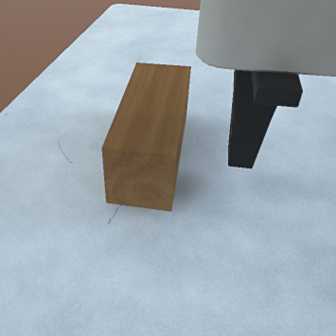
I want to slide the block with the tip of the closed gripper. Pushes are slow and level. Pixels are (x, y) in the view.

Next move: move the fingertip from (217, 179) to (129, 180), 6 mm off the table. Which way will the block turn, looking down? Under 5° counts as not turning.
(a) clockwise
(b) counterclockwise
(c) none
a

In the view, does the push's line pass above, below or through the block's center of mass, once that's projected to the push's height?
Below it
